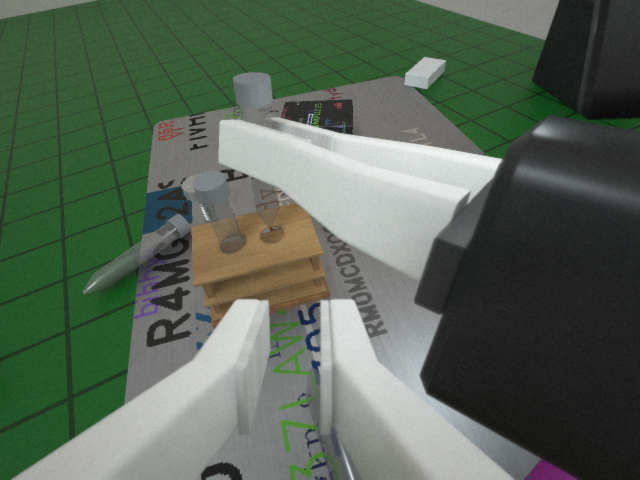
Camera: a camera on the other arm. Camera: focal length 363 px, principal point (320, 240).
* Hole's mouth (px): (271, 233)
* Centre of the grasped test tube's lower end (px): (269, 224)
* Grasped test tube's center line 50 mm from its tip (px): (257, 122)
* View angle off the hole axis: 46.0 deg
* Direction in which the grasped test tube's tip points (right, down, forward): [0.00, 0.75, 0.66]
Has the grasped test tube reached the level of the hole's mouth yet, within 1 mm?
No
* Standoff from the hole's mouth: 5.8 mm
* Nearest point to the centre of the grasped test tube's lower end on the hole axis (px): (269, 224)
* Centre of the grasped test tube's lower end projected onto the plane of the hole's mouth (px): (271, 233)
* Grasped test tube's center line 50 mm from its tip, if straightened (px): (245, 128)
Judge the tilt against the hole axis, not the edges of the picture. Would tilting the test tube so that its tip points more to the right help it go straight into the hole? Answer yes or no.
yes
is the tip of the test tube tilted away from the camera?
no
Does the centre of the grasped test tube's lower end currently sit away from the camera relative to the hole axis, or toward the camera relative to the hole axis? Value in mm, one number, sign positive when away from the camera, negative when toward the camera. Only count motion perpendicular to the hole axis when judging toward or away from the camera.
0.0
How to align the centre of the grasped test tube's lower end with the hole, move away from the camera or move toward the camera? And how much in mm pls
0.0 mm
